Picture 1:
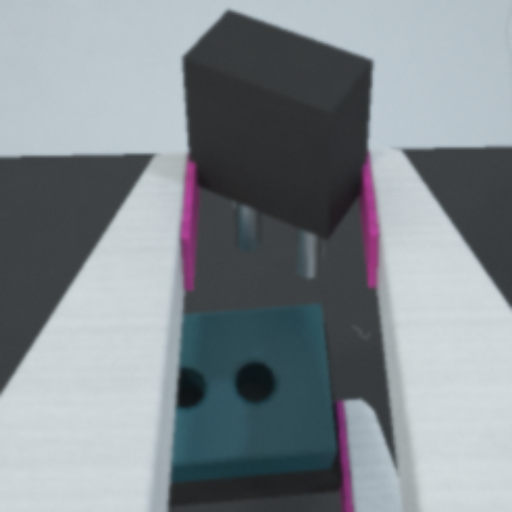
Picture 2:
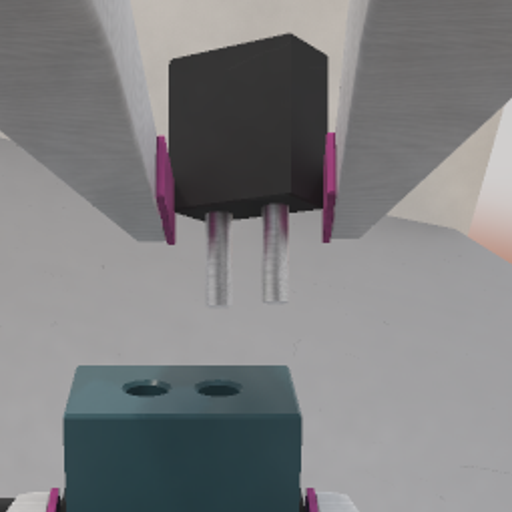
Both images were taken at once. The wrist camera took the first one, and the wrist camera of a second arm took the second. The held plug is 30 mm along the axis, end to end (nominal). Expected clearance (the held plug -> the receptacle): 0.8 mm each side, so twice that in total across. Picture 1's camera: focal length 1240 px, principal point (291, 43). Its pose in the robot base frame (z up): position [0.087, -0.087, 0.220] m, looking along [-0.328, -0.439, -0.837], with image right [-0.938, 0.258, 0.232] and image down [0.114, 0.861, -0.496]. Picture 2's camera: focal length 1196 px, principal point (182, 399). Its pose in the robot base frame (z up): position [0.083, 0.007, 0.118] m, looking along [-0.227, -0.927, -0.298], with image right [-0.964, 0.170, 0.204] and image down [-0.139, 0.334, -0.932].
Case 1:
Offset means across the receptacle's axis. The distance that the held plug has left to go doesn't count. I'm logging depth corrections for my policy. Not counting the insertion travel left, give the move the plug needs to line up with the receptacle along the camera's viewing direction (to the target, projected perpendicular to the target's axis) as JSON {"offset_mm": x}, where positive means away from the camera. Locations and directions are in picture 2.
{"offset_mm": -13.1}

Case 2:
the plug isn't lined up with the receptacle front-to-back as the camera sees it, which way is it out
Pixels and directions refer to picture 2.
back, away from the camera

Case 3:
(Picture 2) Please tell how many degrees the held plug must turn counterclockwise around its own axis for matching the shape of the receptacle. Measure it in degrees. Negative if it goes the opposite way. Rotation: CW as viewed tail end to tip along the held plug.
+35

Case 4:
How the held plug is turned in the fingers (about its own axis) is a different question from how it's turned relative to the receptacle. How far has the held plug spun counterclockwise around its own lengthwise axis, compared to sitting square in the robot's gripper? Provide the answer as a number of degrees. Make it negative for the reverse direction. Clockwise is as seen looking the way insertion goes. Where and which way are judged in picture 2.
-30

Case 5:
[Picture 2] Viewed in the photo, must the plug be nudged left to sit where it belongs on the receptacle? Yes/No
Yes

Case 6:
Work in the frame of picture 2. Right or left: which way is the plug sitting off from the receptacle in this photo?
right

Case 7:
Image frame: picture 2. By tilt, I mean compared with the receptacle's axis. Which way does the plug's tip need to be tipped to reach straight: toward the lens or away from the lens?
Away from the lens, by 23°.

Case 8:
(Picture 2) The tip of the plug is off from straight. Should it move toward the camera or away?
away

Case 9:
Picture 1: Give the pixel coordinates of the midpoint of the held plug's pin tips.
(278, 254)

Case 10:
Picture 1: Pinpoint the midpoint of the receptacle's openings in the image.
(220, 383)

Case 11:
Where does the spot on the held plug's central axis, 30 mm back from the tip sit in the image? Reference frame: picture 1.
(277, 58)

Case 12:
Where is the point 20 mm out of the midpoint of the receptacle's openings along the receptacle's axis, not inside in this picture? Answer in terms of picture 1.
(216, 340)

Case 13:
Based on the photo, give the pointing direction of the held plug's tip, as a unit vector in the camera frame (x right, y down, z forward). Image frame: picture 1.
[0.00, 0.77, 0.64]

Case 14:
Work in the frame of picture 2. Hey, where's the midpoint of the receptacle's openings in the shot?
(182, 388)

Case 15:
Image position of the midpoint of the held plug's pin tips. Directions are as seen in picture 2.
(246, 304)

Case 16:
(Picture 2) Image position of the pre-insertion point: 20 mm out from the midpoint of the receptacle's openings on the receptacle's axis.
(182, 209)

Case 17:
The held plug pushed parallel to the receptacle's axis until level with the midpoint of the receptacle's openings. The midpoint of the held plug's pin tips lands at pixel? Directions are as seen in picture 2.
(245, 353)

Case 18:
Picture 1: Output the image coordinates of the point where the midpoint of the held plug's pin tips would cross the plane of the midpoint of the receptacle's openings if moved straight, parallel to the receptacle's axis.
(277, 270)

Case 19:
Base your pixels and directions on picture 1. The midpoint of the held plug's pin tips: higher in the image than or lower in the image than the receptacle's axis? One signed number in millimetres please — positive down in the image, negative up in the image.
-13.6
